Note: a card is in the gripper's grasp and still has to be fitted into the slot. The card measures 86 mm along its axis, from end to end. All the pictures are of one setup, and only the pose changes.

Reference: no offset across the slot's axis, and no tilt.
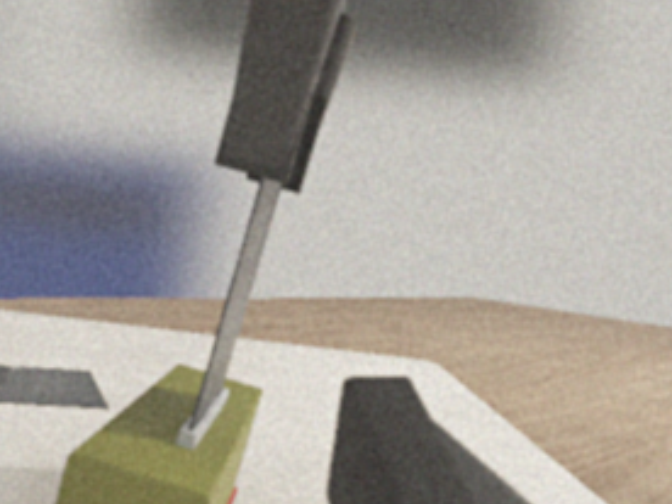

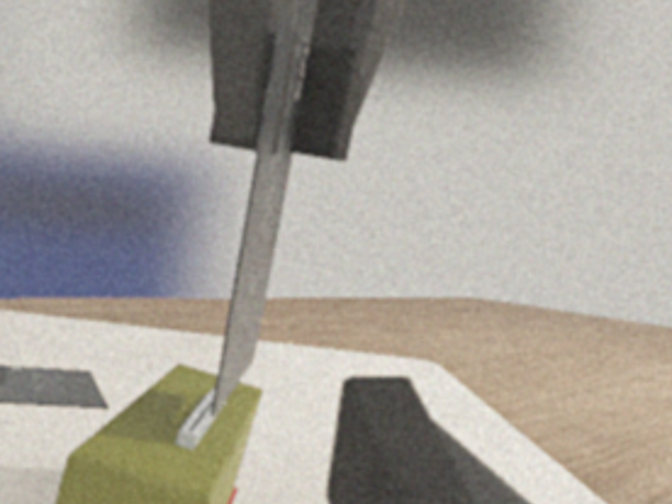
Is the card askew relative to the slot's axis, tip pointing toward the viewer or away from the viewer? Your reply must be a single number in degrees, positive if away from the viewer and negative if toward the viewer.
5.3
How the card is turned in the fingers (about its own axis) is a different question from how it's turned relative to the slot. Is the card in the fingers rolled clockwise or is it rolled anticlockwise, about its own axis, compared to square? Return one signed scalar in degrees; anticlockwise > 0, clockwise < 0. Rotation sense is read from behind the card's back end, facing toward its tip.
27.1
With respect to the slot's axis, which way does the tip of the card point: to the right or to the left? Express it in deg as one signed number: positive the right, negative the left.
5.9
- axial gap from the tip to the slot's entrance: 8 mm

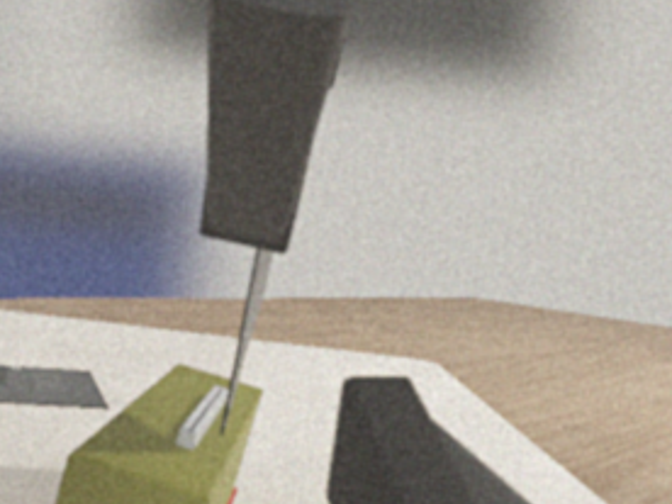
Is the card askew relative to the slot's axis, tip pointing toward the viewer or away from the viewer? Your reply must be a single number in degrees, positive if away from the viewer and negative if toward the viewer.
34.8
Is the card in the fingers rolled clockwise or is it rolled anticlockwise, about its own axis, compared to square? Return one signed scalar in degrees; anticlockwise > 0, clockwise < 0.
0.0
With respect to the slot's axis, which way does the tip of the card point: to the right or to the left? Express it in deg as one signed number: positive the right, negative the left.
3.9
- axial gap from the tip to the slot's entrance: 17 mm

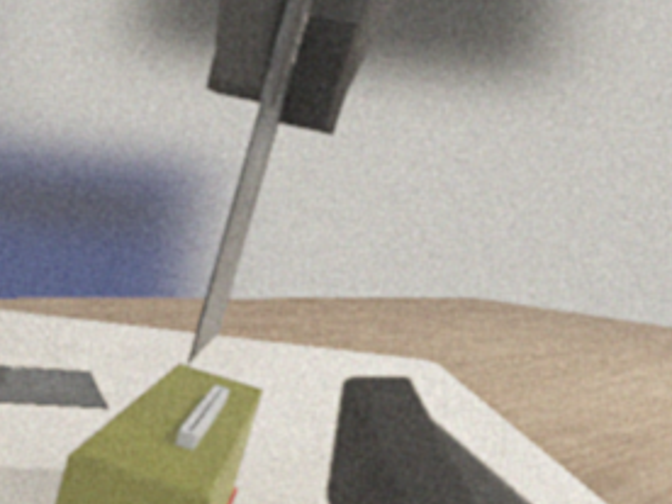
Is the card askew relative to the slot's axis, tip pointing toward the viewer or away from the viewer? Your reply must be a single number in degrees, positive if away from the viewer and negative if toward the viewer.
0.0
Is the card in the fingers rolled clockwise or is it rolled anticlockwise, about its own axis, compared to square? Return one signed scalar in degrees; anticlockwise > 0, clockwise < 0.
23.5
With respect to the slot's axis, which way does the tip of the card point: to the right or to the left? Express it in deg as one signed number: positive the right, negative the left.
0.0
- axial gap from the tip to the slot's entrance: 16 mm

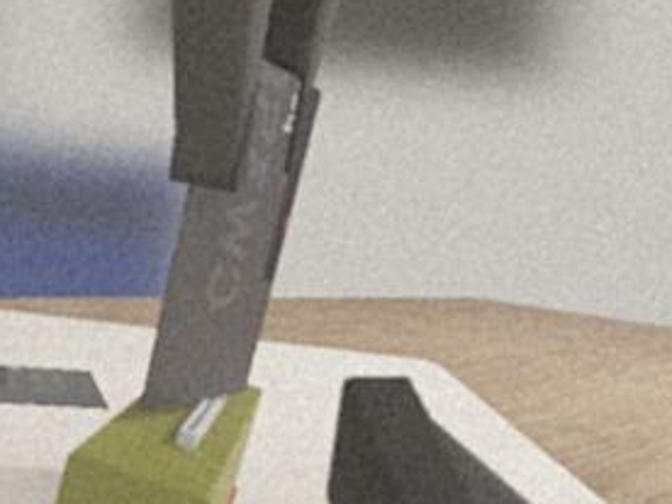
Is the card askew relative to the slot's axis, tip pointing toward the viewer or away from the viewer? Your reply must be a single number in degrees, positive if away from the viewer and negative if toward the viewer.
0.3
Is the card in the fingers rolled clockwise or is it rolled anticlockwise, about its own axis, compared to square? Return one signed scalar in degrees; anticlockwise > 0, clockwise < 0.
-13.4
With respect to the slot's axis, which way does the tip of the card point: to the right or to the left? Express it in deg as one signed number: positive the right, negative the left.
2.3
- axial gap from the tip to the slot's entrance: 1 mm

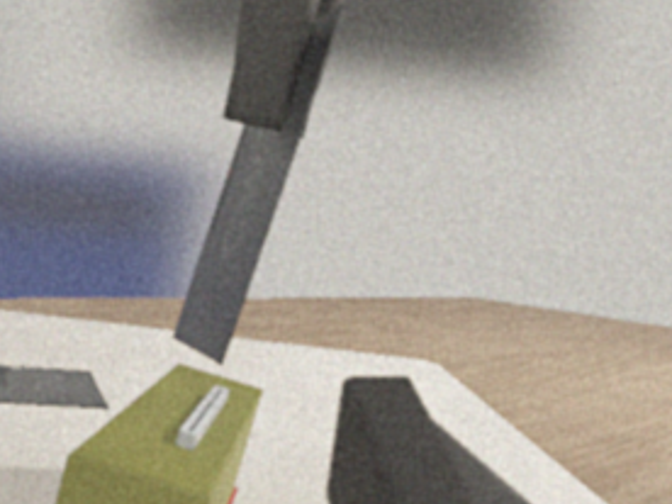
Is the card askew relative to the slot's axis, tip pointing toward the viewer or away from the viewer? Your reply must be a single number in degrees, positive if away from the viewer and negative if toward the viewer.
-7.5
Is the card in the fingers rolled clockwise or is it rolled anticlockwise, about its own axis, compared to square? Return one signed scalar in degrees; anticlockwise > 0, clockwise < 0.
25.2
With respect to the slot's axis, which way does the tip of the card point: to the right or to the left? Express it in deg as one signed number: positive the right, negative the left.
-2.9
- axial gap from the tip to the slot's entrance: 14 mm

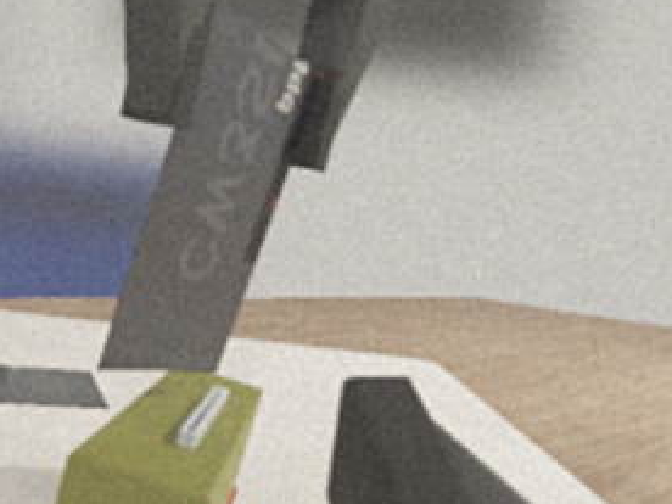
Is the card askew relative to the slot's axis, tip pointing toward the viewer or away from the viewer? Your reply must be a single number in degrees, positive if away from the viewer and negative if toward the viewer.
0.2
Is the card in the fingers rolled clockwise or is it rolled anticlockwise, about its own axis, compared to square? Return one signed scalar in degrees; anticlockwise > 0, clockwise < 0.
2.9
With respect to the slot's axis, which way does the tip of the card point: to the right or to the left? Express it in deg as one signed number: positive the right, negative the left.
-3.5
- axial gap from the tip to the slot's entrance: 6 mm

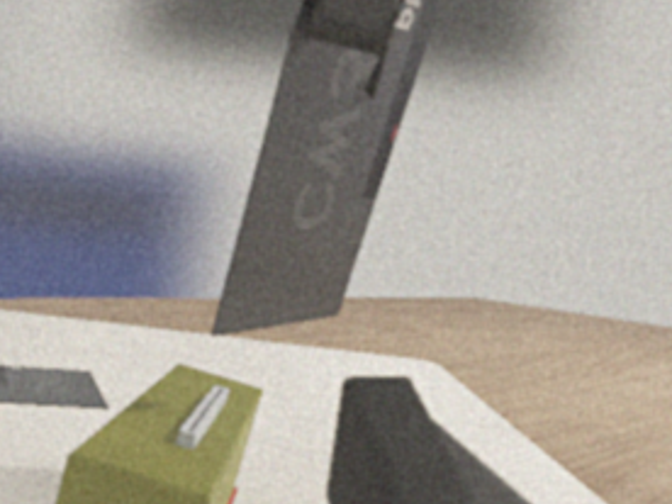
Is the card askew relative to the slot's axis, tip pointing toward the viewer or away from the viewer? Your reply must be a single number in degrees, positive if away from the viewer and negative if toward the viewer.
9.9
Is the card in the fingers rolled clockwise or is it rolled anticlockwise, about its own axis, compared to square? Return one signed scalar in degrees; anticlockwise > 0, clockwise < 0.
-29.8
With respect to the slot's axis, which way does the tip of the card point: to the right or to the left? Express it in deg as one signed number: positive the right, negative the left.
0.6
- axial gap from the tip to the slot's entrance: 27 mm
